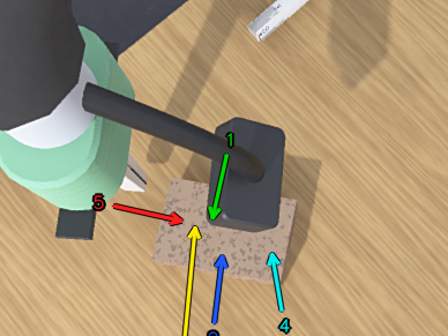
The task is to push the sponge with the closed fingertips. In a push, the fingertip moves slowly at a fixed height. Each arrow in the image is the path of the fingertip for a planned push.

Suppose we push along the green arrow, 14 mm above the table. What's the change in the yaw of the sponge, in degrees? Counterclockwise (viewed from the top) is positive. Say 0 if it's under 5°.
16
